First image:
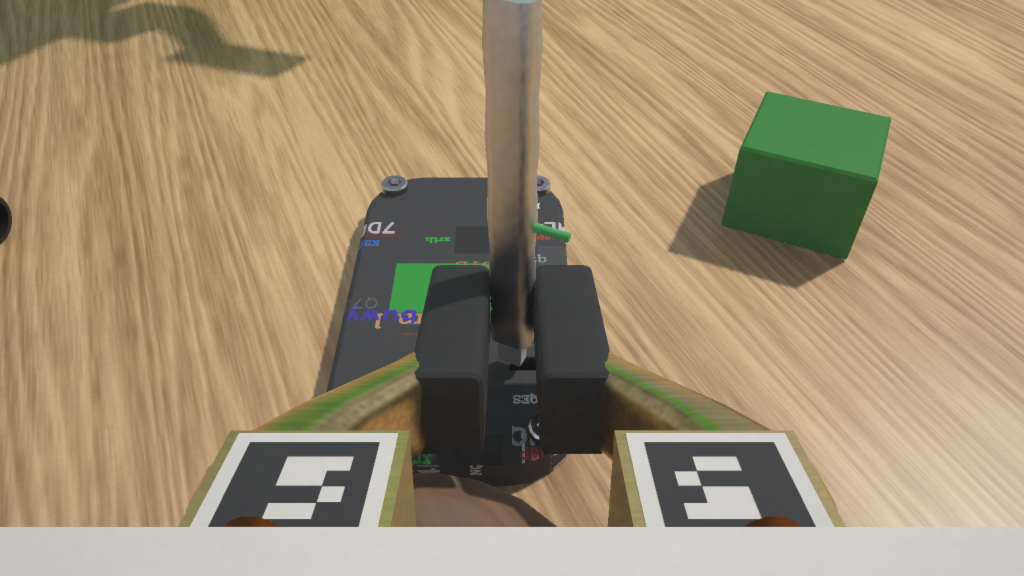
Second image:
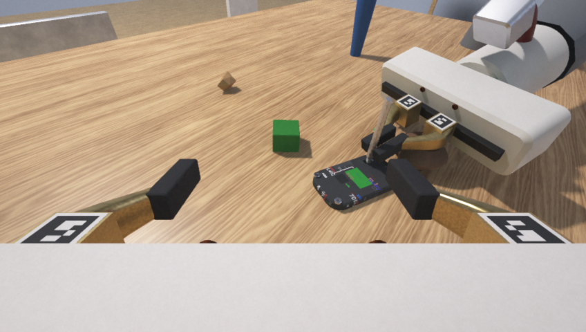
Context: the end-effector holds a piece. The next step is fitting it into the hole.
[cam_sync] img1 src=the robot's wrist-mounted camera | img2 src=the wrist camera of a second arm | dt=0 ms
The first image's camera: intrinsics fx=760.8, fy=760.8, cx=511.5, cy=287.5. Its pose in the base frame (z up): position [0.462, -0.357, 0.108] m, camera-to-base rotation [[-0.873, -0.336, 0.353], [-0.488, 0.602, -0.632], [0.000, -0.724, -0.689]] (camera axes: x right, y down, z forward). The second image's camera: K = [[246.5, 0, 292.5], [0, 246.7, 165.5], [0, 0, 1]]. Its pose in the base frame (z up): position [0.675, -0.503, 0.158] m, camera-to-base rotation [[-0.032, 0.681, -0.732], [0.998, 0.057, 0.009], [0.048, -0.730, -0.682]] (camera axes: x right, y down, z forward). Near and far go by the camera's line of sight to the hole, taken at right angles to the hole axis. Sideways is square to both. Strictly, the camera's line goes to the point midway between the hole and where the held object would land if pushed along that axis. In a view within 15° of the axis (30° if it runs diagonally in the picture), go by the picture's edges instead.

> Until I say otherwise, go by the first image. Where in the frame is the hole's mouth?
(524, 363)
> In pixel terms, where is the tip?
(512, 359)
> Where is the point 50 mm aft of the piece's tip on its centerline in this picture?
(512, 98)
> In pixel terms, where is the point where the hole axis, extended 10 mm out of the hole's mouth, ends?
(524, 323)
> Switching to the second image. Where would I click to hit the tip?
(367, 161)
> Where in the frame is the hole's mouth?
(365, 161)
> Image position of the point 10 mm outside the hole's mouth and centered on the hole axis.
(368, 153)
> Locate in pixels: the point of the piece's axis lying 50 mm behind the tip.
(383, 114)
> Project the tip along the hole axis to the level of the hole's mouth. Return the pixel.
(367, 163)
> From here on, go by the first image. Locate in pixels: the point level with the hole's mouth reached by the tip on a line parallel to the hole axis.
(512, 365)
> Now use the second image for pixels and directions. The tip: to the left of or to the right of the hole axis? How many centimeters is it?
Right, 0.2 cm
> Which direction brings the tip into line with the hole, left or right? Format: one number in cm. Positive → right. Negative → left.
-0.2
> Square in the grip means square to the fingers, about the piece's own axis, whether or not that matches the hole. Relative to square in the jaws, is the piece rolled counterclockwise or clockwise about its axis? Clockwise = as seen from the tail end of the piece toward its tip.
Clockwise
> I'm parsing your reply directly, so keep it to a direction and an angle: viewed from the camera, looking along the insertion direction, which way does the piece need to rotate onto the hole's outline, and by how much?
counterclockwise 25°
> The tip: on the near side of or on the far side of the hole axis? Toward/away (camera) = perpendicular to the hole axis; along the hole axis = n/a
Near side
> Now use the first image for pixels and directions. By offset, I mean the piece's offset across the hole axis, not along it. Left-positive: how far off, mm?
2 mm
